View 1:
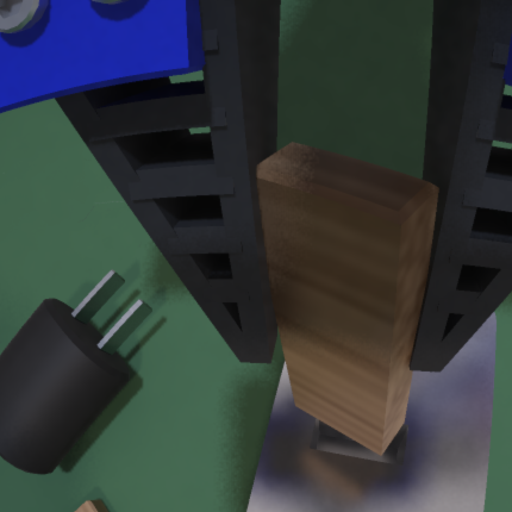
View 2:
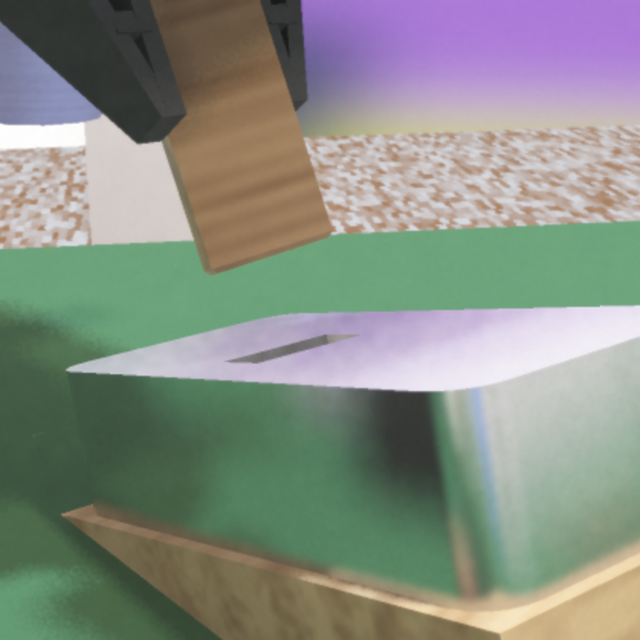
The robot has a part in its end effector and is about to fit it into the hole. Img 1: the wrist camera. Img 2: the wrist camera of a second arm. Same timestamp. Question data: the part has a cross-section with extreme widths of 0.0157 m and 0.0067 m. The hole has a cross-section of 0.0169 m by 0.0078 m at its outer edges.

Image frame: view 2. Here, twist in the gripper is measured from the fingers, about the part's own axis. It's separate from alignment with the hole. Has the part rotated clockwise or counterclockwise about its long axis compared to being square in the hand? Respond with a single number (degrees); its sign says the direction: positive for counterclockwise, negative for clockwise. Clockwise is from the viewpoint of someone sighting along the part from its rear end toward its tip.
-32

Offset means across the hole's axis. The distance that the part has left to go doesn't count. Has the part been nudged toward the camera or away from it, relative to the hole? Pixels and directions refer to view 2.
Toward it

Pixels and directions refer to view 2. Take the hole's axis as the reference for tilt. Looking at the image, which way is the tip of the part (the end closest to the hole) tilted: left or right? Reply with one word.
right

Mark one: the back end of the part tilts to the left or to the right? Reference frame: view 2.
left

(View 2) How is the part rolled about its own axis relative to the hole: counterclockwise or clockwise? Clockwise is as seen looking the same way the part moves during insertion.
clockwise

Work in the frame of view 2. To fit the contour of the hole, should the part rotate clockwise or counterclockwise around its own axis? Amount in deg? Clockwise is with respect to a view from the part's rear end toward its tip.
counterclockwise, 23°

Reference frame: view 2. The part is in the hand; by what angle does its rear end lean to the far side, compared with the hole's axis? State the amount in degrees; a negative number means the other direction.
3

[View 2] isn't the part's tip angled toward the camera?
yes

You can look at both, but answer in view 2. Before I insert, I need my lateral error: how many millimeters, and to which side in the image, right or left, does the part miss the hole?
1.1 mm, left

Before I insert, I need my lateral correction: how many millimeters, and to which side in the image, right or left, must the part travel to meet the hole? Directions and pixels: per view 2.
1.1 mm, right
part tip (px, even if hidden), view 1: (349, 416)
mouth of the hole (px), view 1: (359, 436)
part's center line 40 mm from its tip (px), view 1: (339, 190)
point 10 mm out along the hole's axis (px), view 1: (363, 416)
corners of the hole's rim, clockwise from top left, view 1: (318, 408), (408, 425), (402, 465), (309, 448)
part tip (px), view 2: (269, 256)
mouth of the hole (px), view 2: (293, 348)
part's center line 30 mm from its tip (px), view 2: (193, 21)
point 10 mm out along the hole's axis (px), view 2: (280, 270)
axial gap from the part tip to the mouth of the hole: 12.1 mm
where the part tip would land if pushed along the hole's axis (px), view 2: (285, 351)
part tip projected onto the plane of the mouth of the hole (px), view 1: (346, 440)
